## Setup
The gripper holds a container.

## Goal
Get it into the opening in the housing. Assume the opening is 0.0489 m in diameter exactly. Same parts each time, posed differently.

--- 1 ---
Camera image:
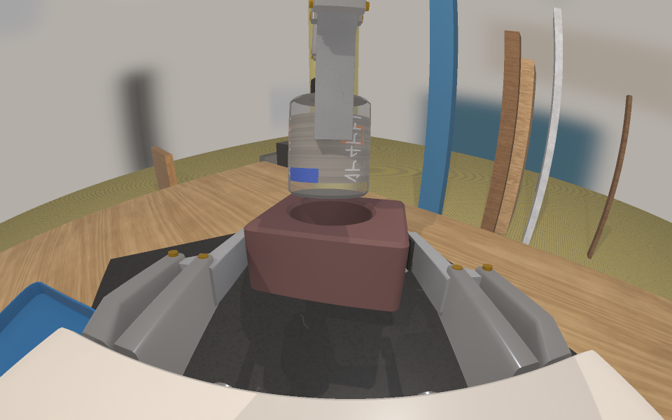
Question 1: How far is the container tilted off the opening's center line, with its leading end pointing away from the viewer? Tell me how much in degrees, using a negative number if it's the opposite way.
-6
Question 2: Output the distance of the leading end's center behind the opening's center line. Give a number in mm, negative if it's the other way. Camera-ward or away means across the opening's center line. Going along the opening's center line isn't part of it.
3
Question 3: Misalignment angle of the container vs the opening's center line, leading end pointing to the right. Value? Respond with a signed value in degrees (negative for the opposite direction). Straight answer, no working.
0

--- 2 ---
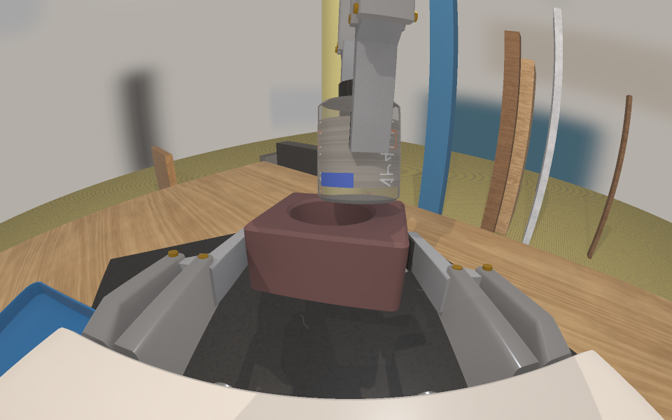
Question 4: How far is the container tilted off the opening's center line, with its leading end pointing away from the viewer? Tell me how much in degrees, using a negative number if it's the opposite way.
-8
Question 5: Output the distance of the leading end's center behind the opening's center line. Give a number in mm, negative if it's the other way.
-1
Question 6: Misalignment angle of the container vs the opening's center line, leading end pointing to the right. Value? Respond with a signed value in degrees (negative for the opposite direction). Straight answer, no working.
2

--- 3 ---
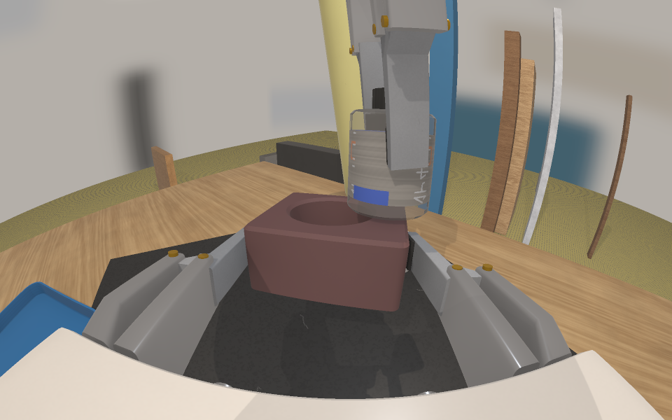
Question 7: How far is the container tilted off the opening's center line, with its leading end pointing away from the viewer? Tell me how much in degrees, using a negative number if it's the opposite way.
0
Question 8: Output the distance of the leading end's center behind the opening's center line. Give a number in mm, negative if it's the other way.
0
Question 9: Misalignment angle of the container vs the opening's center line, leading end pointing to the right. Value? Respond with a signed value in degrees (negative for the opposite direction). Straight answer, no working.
0
